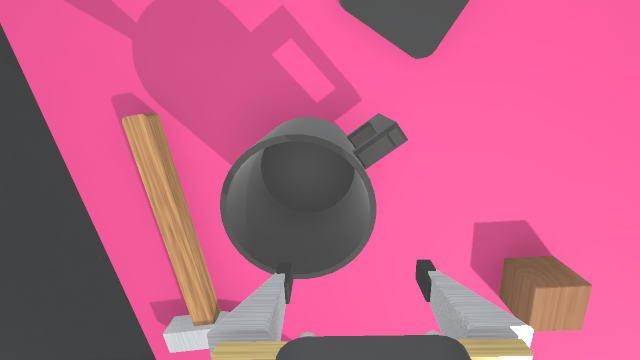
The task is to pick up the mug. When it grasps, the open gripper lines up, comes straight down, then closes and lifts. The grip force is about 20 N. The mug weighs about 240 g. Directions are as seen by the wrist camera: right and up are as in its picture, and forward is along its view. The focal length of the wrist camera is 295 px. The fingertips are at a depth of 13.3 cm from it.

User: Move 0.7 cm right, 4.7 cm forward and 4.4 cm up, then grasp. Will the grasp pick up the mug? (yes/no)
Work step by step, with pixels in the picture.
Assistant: Open fingertips: (311, 175) and (402, 173)
Their height above the table: 6.3 cm
Way in: clear.
The fingers overlap it by 2.8 cm from their tips.
Width at the pads: 0.6 cm
Once gripped, the pads press on it head-on.
Weight: about 240 g
Center of mass: (311, 177), 3.5 cm horizontally from the middle of where it's gripped
The pads can hold that.
Answer: yes
